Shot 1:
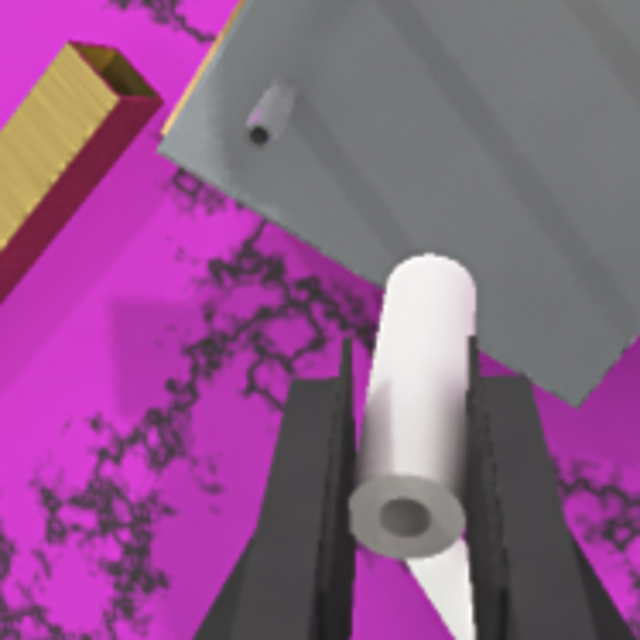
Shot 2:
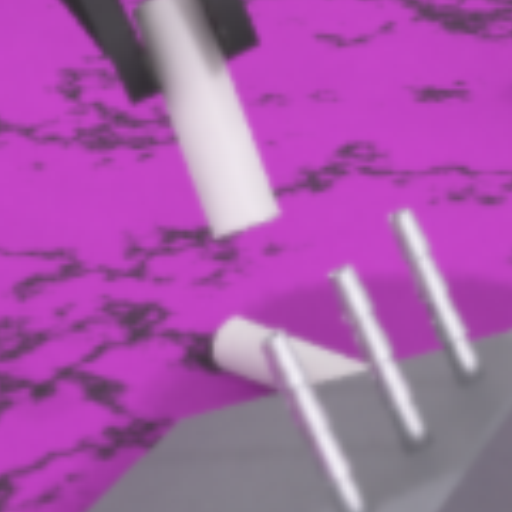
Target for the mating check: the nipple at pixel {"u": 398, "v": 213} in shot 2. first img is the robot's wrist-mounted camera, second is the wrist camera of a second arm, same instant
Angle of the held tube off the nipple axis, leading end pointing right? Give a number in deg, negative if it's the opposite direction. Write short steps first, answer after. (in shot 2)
Leading end at [247, 227]
30 mm back along its center line: [175, 31]
If it were straight, that would be at [158, 37]
The difference has a component of 16.7 px right
At about 7.05 px/mm, that's 16.7 / 7.05 = 2.4 mm
Its back end leans asin(2.4 / 30) = 5° that way, so its leading end points left
=> -5
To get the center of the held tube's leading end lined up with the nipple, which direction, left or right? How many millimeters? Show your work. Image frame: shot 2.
Leading end at [247, 227], nipple at [398, 213]
Gap along the axis ≈ 4.1 mm
Pushed straight on, it lands at [259, 253]
Its miss has a component of 142.9 px left
Scale that way ≈ 7.16 px/mm
Offset = 142.9 / 7.16 = 20.0 mm
=> right, 20.0 mm
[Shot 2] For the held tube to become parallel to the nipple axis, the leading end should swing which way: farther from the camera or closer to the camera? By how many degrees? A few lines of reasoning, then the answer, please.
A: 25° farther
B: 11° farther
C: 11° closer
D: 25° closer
If it were straight, the held tube would be seen about 80° from end-on
It's seen about 91° from end-on
Its back end leans 91 - 80 = 11° farther from the camera, so its leading end points closer to the camera
=> B
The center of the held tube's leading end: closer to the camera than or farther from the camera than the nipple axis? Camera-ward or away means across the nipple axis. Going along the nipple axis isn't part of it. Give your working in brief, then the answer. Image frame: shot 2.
Shot 2: leading end at [247, 227], nipple at [398, 213]
Shot 1: leading end at [431, 291], nipple at [259, 136]
Let g be the gap along the axis, d the offset away from shot 2's camera, and s the offset to the right in shot 2
s ≈ -20.0 mm
In shot 2 it looks 7.1 mm out along the axis: 0.98 g + 0.2 d + 0.01 s = 7.1
In shot 1 it looks 5.8 mm out along the axis: 0.27 g + 0.85 d + 0.46 s = 5.8
Solving: g = 4.1 mm, d = 16.3 mm
=> farther
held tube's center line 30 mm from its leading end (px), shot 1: [409, 478]
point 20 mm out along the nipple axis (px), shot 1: [230, 187]
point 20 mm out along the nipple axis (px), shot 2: [338, 78]
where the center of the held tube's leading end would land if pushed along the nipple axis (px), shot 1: [430, 278]
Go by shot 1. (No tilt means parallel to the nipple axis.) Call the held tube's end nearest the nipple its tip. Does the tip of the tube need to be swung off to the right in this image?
No.
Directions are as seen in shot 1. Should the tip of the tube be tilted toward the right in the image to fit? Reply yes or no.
no
